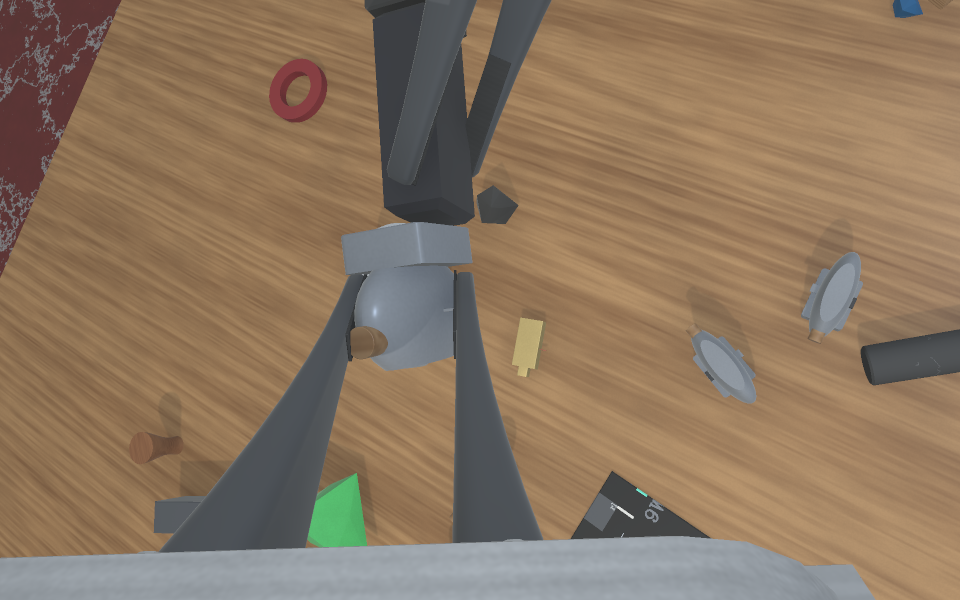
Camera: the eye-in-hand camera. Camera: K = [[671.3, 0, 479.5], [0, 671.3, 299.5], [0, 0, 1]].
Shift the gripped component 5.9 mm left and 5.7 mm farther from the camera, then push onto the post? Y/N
No. That move goes the wrong way. Swing the gripped component's back end 3.2° left and 6.9° closer to the camera, pivoting on its leading end. Roll it 3.9° clockwise, as seen from its back end. Move the gripped component 5.9 mm right and 5.7 mm farther from the camera. Then push it straight on.
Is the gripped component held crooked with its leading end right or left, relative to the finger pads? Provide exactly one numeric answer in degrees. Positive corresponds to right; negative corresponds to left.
-5.6
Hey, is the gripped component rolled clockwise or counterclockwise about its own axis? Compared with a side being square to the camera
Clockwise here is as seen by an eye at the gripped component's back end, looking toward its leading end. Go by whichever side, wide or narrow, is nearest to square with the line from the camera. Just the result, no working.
Counterclockwise
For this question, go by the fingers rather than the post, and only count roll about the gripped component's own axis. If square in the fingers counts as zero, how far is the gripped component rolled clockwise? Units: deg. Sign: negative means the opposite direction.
-24.3
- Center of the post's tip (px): (432, 220)
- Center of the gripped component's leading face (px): (407, 231)
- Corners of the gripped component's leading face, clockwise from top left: (338, 235), (417, 221), (470, 227), (399, 239)
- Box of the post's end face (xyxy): [396, 209, 465, 230]
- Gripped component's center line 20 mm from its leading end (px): (418, 317)
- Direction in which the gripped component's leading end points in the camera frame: [-0.12, -0.99, 0.00]
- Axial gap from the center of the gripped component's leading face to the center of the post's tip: 3.7 mm
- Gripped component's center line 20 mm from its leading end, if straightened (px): (413, 317)
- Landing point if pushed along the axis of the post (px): (406, 215)
